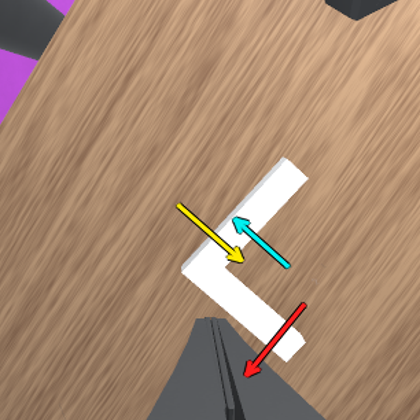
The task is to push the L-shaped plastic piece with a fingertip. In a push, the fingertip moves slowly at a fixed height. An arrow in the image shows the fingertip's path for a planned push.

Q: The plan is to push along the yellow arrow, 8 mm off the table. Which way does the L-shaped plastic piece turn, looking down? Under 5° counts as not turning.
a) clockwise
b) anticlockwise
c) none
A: c
